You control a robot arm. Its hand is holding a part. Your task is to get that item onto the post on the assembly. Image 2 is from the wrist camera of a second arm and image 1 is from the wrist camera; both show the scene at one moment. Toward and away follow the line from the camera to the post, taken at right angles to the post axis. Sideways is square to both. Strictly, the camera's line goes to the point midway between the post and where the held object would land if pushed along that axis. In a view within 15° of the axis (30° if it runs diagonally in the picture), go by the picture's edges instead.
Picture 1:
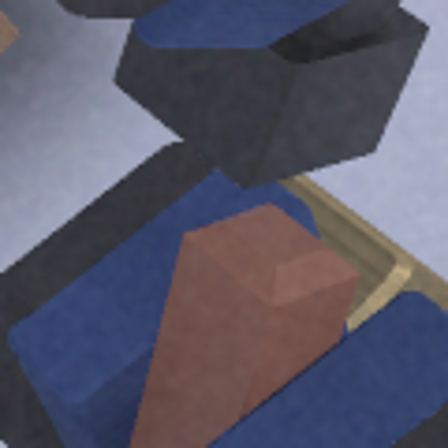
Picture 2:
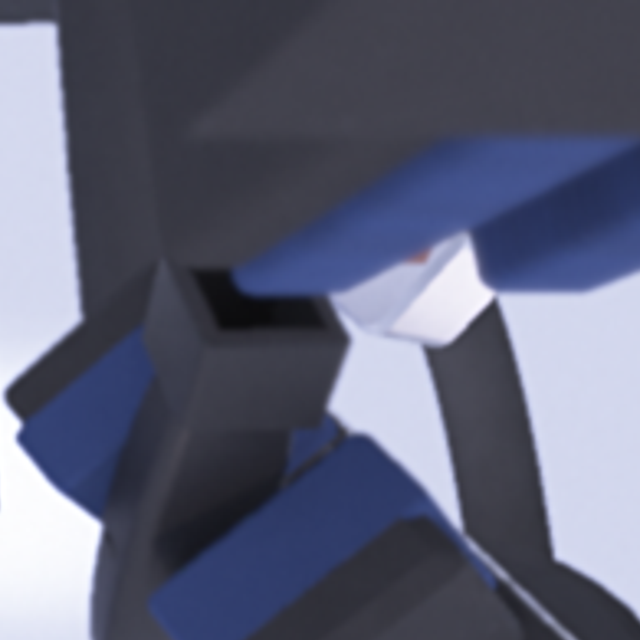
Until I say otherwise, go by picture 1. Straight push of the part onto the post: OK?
No. Tilt the part's rear end 4.8 deg to the left and 3.0 deg toward the viewer, pivoting on its leading end. Shift the part 4 mm to the right and 5 mm away from the viewer. Then push it straight on.
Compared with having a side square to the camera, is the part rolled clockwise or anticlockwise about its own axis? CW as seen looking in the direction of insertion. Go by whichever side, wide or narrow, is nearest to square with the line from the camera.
Clockwise
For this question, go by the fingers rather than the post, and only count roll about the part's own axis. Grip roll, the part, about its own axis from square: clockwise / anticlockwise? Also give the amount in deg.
23.2 deg anticlockwise
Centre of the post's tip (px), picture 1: [276, 235]
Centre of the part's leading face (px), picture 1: [240, 116]
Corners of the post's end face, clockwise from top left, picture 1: [225, 223], [275, 205], [327, 246], [276, 265]
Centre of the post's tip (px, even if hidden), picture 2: [338, 241]
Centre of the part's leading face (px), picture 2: [255, 293]
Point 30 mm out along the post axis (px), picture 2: [225, 477]
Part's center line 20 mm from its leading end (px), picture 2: [205, 453]
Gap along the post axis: 13 mm
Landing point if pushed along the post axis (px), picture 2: [304, 181]
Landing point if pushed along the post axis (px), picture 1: [202, 260]
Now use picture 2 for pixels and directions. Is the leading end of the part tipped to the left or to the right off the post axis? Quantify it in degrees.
4.7 deg left
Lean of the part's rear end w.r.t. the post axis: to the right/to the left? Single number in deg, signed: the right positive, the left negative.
4.7
